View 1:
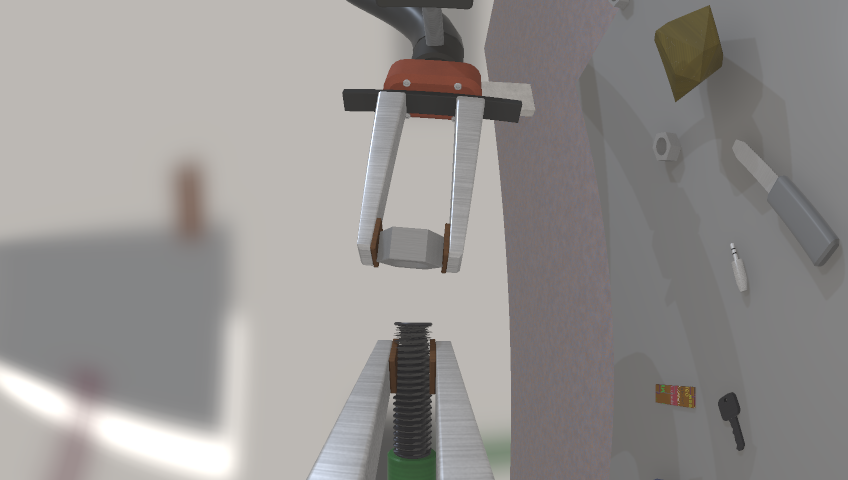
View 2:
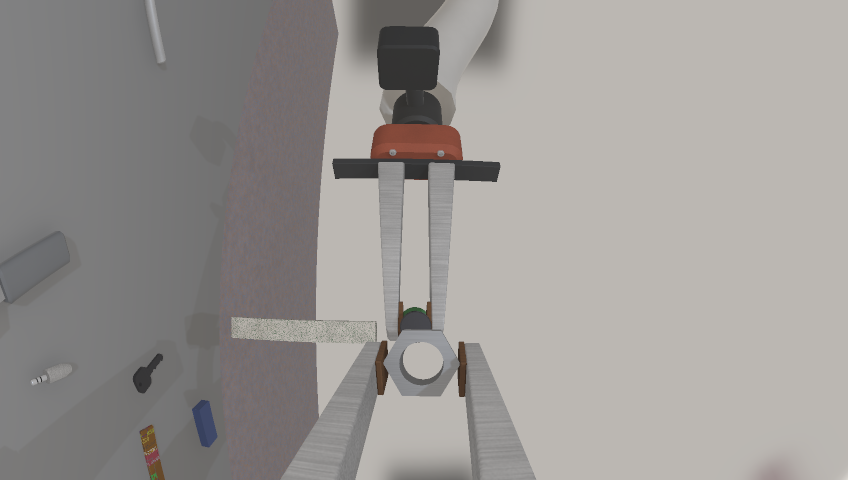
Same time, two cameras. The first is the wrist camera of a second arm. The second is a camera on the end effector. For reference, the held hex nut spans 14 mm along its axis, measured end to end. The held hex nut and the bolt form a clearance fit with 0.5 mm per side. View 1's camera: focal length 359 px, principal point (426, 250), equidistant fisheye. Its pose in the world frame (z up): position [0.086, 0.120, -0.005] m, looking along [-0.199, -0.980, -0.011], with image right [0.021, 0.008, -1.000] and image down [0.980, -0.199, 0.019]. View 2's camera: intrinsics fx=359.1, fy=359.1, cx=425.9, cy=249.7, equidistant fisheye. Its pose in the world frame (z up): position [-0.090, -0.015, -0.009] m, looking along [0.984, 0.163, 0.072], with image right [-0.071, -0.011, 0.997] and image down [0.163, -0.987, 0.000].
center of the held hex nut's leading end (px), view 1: (409, 264)
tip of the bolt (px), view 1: (413, 322)
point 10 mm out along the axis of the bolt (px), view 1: (413, 297)
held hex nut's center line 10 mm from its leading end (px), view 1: (411, 242)
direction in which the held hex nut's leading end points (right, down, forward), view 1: [-0.09, 0.98, -0.18]
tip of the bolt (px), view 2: (415, 327)
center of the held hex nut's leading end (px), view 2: (423, 359)
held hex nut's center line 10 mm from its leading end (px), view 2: (421, 362)
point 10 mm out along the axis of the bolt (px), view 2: (416, 328)
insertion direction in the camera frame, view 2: [-0.04, 0.16, 0.99]
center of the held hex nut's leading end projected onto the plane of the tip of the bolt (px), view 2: (421, 352)
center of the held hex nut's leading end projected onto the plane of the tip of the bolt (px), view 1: (408, 322)
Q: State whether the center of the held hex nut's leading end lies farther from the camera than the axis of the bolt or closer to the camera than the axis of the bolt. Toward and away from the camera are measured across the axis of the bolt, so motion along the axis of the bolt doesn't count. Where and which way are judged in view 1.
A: farther
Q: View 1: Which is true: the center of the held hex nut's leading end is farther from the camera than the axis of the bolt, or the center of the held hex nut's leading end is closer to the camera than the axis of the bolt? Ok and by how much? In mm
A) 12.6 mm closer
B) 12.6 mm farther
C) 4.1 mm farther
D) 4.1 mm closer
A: B
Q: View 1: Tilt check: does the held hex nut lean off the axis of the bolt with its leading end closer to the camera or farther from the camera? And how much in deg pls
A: 1° farther
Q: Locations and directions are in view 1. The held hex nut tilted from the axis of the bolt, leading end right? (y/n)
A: no
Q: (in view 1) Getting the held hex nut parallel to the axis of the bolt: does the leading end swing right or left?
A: right
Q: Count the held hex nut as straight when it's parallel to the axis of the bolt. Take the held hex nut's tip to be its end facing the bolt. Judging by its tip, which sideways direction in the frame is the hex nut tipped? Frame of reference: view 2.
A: Right
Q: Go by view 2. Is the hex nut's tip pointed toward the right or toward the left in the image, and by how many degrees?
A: Toward the right, 5°
